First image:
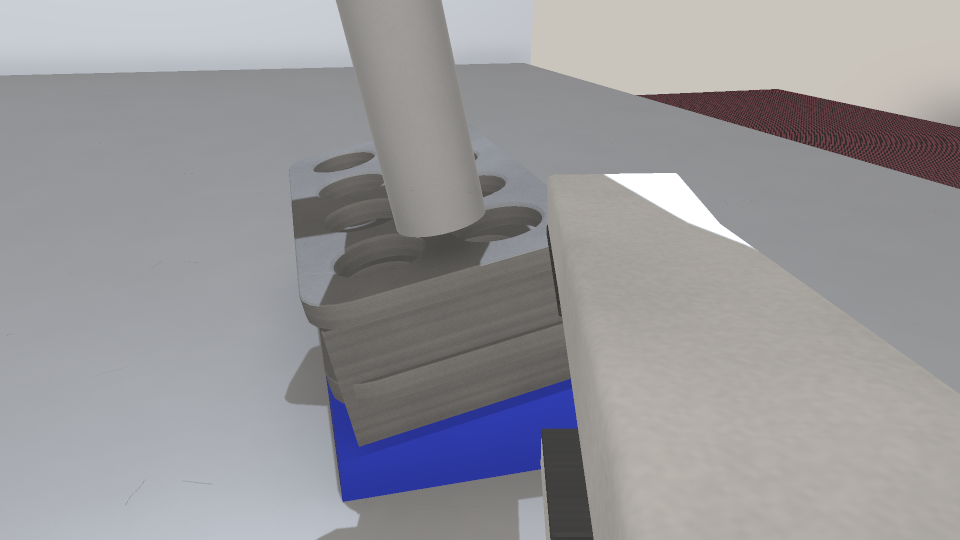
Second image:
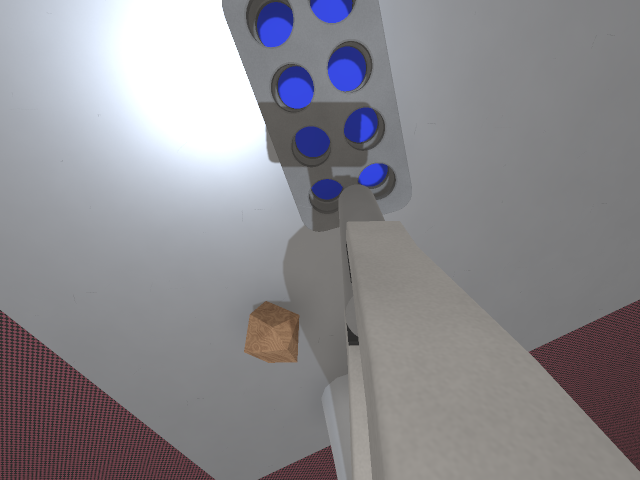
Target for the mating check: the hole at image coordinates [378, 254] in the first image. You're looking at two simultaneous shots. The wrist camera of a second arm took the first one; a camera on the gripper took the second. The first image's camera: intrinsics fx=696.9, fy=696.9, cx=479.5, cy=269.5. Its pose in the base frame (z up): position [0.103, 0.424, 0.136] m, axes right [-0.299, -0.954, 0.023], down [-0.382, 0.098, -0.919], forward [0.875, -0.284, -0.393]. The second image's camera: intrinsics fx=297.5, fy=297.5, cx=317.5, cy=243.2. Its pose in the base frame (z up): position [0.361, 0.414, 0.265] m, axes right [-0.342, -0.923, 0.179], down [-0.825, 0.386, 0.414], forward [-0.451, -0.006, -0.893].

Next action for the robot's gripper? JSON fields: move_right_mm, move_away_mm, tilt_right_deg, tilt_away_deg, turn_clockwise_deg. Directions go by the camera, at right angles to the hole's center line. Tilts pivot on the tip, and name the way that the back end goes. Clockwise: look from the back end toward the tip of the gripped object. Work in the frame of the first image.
{"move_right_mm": -19.8, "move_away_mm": 5.1, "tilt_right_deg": 1, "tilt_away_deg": -3, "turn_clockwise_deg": 0}
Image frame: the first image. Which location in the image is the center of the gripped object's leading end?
[441, 219]
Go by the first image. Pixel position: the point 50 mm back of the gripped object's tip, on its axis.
[397, 35]
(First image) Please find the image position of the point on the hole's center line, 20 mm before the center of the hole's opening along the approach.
[360, 189]
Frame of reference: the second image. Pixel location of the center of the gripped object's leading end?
[356, 202]
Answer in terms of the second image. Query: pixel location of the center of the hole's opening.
[327, 197]
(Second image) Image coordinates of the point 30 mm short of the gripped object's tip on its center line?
[360, 217]
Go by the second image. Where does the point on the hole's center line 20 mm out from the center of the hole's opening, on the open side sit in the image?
[327, 207]
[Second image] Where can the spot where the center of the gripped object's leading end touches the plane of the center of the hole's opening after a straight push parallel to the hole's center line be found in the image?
[355, 198]
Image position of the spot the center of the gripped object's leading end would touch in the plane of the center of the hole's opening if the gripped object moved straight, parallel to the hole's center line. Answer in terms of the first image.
[446, 244]
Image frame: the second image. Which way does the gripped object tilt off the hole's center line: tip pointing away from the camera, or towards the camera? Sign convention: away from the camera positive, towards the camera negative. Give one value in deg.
3.0
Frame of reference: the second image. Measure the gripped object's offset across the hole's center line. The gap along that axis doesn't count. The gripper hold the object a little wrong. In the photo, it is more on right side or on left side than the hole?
Right side
